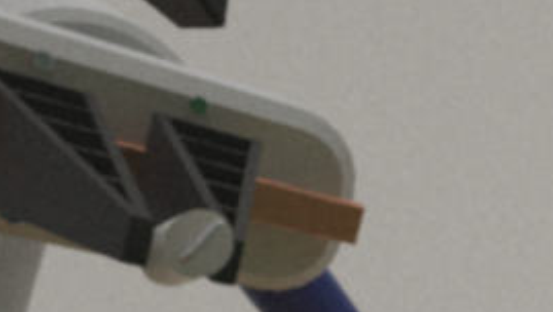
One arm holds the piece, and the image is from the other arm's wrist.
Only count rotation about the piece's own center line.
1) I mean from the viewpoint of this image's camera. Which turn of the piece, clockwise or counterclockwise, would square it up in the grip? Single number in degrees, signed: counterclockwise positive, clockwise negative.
+31
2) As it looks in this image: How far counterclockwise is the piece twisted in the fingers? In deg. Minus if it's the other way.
-31
